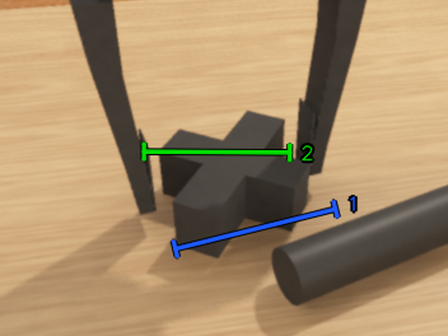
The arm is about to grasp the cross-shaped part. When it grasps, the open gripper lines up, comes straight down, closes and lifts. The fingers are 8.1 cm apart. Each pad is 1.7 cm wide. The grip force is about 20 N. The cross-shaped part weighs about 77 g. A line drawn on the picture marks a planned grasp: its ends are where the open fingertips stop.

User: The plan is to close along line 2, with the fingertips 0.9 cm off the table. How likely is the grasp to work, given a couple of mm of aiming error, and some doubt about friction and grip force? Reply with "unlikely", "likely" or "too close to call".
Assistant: likely
